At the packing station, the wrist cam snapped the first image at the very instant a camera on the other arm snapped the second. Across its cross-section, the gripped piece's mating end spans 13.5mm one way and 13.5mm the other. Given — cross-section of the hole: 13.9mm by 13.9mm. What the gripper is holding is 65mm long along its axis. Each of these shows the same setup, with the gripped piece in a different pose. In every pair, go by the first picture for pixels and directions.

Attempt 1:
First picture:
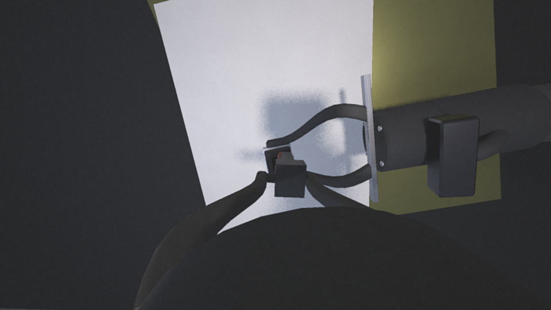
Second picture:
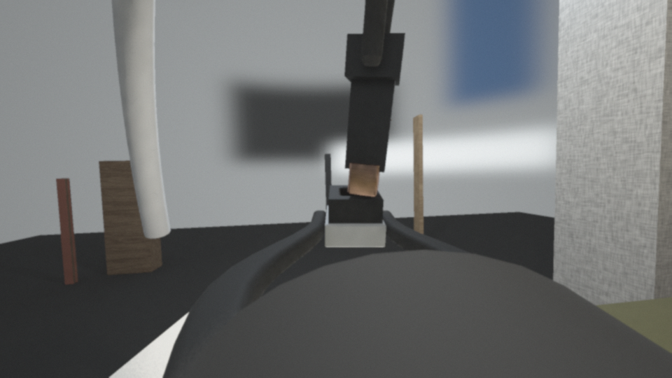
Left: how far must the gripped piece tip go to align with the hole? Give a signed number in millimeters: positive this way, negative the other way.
5.9
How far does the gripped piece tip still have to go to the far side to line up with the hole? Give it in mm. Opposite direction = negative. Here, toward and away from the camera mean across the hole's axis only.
3.8
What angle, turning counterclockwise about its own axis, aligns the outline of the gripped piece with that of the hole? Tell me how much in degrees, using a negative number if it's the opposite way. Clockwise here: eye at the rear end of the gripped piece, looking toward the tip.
14
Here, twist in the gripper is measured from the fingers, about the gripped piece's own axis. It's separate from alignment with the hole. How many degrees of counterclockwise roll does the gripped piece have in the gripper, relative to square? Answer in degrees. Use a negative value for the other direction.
0
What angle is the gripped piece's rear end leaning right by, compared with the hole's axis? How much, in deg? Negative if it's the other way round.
-1
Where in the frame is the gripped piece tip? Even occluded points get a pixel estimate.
(285, 159)
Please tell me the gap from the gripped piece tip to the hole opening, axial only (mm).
1.7 mm

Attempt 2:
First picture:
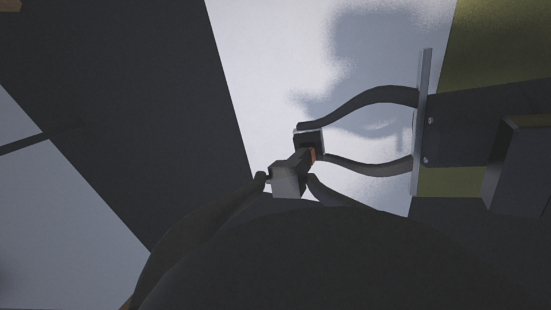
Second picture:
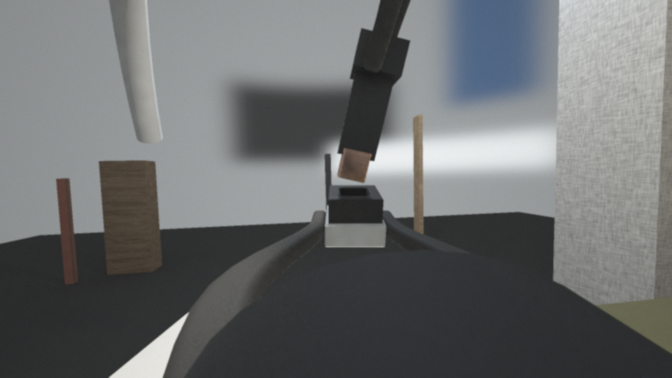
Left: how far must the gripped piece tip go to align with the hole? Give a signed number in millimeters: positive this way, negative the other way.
0.9
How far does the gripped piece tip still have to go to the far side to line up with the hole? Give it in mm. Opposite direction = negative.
-1.9
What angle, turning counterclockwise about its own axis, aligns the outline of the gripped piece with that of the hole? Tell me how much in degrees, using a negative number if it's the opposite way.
-1
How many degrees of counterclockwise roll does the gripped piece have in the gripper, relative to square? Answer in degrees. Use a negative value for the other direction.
13
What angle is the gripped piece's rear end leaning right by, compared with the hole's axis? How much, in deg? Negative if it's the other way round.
-12
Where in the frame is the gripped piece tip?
(308, 154)
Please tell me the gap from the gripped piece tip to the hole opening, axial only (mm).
6.5 mm

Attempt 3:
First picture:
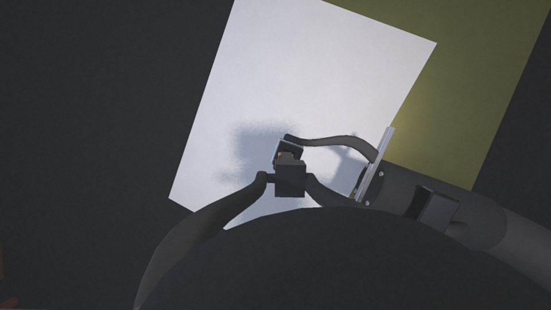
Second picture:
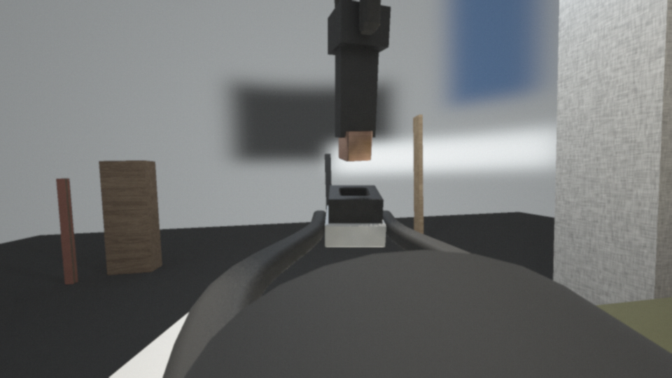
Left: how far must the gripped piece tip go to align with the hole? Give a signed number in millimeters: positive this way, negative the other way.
-4.2
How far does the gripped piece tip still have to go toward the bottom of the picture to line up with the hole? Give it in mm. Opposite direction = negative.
1.8
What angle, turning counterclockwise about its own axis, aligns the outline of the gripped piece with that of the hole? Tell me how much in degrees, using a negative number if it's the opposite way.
-18
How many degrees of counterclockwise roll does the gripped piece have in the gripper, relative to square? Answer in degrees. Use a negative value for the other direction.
1
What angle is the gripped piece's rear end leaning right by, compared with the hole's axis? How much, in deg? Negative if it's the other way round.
-1
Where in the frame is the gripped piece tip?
(285, 159)
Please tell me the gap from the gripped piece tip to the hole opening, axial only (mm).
15.7 mm

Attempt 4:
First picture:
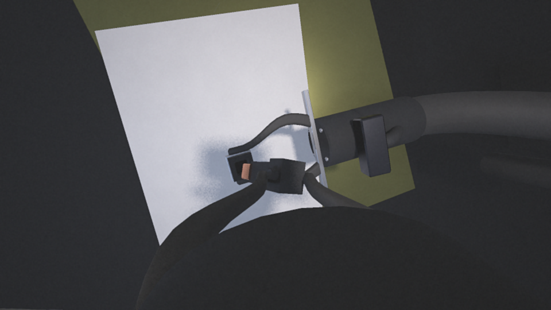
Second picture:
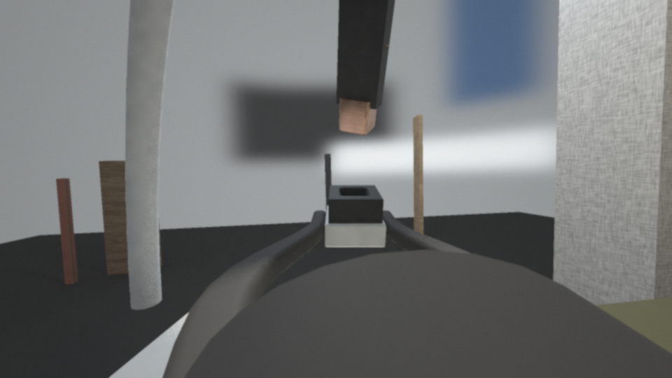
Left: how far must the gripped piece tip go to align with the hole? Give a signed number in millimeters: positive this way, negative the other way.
1.4
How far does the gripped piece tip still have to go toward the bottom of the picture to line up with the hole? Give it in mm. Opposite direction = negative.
1.1
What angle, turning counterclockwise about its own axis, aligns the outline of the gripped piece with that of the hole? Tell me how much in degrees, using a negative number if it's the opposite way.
25
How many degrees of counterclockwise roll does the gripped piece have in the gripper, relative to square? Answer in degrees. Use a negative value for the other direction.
-6
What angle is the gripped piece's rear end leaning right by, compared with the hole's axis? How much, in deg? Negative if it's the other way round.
17
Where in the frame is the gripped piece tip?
(248, 171)
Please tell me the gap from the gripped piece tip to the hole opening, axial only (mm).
31.3 mm
